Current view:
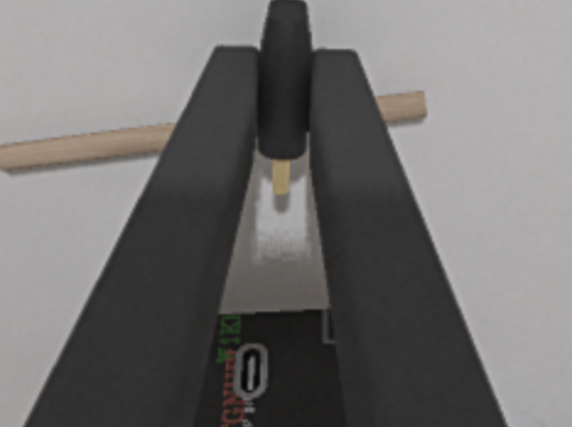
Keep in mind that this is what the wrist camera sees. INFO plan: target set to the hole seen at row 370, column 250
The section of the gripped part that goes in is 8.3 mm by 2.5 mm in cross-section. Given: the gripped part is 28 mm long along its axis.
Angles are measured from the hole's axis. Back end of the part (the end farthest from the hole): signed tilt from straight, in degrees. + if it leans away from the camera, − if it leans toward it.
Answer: 6°

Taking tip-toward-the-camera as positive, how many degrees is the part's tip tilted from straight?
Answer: 6 degrees

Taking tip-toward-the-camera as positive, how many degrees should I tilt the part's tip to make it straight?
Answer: -6 degrees

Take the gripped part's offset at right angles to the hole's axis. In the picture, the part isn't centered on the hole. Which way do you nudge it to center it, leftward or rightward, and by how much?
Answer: Leftward, 7.3 mm

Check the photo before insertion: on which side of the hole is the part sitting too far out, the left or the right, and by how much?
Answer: The right, 7.3 mm

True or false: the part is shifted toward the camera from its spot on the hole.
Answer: False

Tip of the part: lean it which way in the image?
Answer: Right

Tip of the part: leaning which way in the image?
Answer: Left
